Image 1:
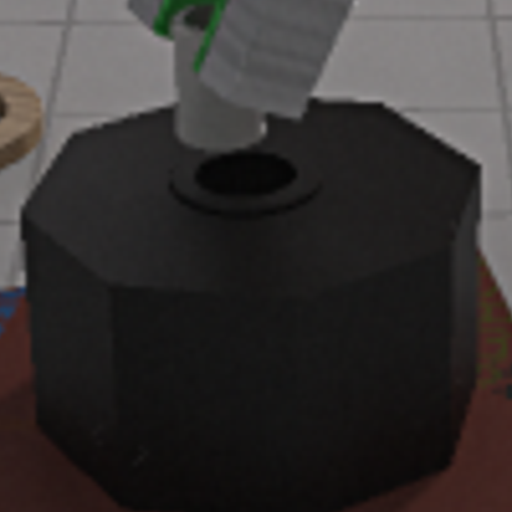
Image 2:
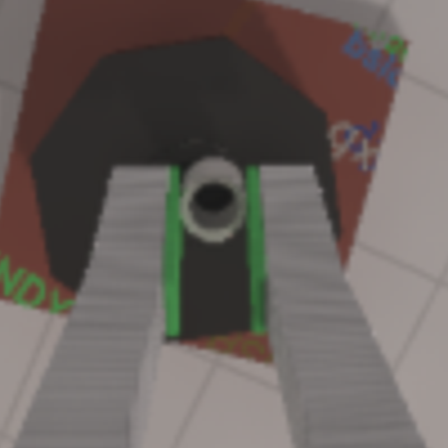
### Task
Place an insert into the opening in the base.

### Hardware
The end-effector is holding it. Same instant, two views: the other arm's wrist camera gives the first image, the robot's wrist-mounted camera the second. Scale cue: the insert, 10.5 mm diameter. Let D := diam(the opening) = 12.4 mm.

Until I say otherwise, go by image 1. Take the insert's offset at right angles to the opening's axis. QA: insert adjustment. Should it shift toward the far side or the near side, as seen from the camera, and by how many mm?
Near side, 2 mm
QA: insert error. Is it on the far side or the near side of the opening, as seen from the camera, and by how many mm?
Far side, 2 mm
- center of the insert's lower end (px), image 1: (221, 131)
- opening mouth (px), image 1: (245, 174)
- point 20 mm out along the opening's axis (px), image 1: (240, 21)
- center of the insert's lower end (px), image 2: (213, 189)
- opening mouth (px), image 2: (196, 195)
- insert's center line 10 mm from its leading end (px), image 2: (213, 200)
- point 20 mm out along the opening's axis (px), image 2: (194, 218)
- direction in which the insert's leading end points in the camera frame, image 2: [-0.01, -0.22, 0.98]
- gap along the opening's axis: 0.005 m
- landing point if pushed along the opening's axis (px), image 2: (213, 185)
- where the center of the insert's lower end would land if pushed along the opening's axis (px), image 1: (222, 167)
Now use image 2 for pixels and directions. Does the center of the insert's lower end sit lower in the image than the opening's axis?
no
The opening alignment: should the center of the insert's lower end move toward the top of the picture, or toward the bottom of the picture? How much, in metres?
down, 0.002 m
